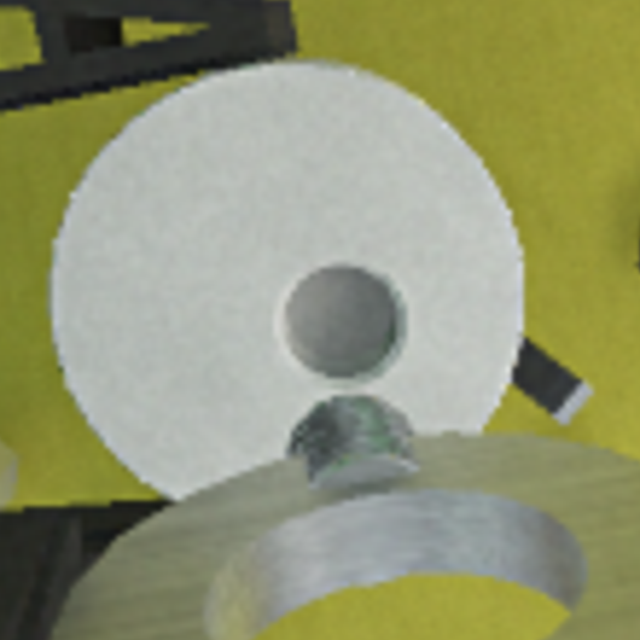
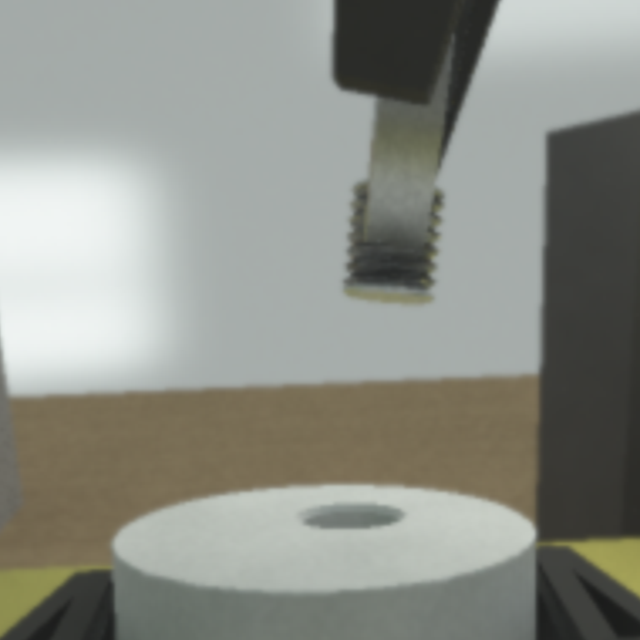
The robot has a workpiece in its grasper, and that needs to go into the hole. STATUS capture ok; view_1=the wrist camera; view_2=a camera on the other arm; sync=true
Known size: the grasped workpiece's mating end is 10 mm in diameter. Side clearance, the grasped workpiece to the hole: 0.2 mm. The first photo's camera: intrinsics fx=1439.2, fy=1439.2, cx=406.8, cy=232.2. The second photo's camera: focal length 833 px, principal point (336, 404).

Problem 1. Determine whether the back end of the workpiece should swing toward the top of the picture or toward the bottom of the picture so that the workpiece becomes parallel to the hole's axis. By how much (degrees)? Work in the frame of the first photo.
up, 6.0°
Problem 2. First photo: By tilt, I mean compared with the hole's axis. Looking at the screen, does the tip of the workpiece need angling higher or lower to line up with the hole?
Lower
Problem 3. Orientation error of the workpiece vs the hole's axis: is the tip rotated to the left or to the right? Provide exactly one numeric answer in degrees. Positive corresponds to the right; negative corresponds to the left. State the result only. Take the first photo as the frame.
-6.1
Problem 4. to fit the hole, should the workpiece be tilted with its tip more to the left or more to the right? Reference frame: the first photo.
right
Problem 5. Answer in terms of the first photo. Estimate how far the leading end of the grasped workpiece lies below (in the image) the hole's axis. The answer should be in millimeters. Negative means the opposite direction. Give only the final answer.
4.4
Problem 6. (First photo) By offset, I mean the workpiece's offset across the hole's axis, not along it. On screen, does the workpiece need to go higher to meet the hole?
Yes
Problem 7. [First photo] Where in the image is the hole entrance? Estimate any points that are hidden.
(341, 324)
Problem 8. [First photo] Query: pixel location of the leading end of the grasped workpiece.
(350, 452)
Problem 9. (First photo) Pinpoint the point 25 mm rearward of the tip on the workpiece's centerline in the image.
(402, 629)
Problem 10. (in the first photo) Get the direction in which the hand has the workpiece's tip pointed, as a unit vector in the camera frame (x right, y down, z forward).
[-0.16, -0.26, 0.95]
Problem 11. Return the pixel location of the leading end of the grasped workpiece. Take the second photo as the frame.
(387, 298)
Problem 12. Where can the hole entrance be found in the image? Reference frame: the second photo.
(350, 515)
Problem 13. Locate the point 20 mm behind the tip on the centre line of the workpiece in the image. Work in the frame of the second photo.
(406, 106)
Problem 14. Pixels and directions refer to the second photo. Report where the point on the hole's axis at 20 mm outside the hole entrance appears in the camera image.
(345, 329)
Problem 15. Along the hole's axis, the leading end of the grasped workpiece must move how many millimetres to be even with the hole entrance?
23.1 mm
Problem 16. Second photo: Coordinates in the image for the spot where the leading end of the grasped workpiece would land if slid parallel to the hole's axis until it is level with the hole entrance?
(391, 515)
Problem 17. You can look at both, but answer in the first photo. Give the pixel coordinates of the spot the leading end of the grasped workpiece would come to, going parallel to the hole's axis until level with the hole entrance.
(346, 372)
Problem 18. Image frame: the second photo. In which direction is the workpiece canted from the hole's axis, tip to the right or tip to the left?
left
